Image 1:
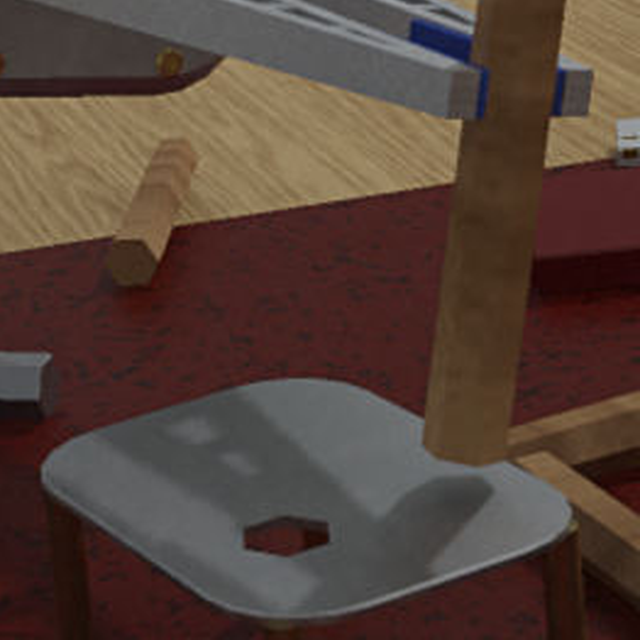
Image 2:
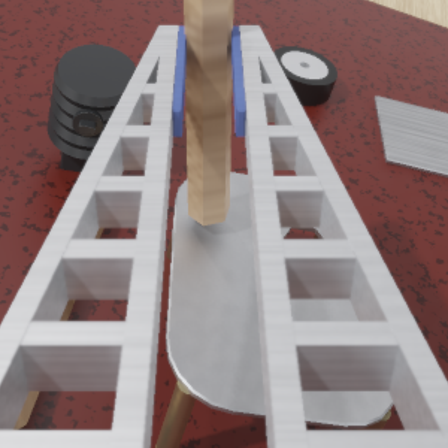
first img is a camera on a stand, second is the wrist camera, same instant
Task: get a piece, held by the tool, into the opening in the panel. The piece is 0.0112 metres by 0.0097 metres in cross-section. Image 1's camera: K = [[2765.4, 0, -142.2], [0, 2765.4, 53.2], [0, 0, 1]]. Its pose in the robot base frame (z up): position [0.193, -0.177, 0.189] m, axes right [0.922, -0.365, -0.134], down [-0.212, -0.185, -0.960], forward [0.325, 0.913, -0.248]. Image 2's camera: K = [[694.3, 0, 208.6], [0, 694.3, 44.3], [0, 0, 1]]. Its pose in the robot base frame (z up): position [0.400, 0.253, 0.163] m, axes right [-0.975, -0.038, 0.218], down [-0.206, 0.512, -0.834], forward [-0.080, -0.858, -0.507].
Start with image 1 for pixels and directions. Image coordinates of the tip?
(462, 453)
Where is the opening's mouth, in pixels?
(286, 535)
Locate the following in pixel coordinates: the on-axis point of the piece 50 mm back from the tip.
(510, 87)
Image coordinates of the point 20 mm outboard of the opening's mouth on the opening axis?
(271, 393)
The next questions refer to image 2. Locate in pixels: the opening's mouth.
(306, 242)
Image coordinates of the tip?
(209, 210)
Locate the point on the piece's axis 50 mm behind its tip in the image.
(209, 41)
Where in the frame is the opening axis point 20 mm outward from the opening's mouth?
(329, 186)
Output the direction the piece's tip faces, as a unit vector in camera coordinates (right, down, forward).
[0.00, 0.87, 0.49]
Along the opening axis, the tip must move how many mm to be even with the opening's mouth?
4.1 mm
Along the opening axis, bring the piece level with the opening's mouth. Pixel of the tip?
(205, 222)
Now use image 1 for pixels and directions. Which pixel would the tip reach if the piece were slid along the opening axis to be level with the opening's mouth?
(465, 481)
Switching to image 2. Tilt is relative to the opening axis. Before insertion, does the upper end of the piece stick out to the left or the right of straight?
left
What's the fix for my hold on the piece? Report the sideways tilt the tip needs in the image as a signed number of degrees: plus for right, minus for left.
-13°
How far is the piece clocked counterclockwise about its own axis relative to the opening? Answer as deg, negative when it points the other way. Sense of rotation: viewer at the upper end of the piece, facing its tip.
16
